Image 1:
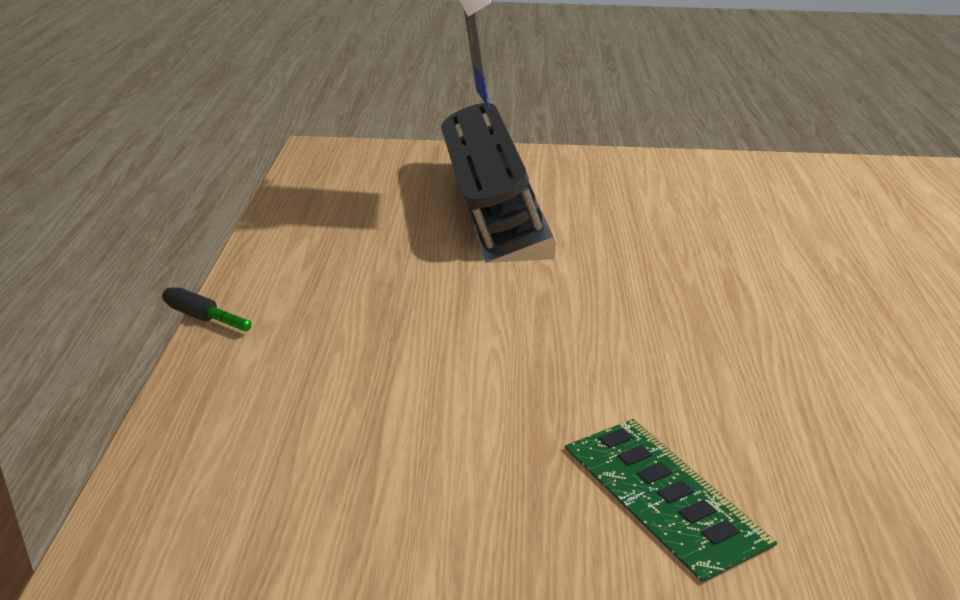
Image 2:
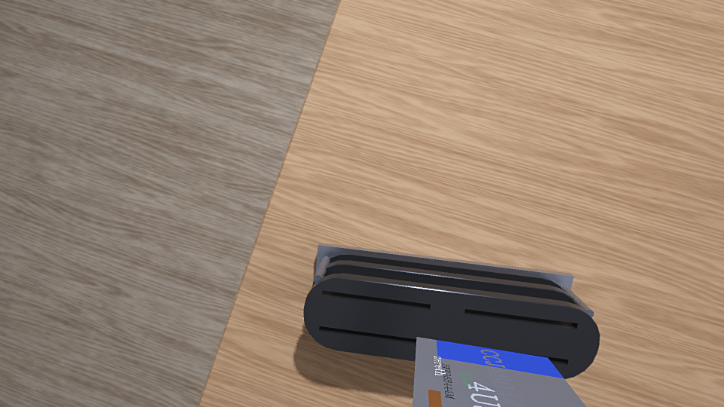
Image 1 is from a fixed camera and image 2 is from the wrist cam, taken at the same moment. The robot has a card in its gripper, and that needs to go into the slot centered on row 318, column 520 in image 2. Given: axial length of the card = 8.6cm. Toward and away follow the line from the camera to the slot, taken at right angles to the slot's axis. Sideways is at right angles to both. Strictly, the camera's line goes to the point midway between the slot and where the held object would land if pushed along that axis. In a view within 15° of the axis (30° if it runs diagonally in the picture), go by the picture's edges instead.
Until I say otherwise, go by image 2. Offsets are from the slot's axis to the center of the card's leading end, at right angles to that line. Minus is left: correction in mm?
22 mm

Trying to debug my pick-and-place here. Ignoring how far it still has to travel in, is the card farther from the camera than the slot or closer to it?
Closer

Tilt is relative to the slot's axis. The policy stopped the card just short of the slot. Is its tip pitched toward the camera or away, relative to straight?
Its tip is pitched away from the camera.

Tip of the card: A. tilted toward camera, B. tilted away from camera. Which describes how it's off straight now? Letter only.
B

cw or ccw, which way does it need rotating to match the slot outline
cw

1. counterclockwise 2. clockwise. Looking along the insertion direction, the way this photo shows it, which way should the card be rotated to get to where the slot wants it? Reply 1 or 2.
2
